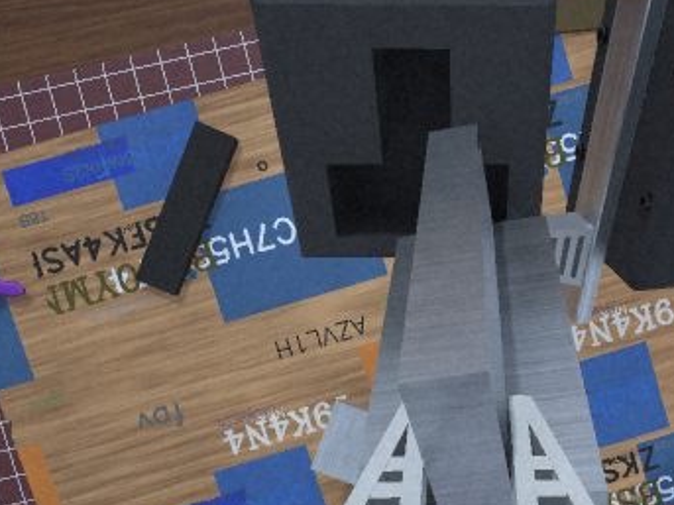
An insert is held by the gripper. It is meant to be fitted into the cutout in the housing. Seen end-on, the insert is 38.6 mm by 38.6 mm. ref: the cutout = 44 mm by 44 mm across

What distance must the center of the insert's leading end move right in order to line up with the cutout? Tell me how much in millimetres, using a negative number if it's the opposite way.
-13

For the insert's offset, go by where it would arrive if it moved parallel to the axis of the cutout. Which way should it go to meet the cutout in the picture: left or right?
Left

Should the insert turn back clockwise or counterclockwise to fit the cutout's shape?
clockwise

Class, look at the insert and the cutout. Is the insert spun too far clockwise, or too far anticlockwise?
anticlockwise

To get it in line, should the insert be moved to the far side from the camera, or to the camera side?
To the camera side, 12 mm.

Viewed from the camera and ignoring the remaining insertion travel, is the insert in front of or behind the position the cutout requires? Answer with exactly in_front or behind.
behind

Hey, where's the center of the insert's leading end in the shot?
[467, 206]

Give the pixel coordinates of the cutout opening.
[416, 152]

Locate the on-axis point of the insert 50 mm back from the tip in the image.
[468, 318]

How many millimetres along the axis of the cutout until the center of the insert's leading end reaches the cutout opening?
0 mm

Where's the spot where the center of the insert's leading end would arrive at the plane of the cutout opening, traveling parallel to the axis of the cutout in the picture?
[467, 205]
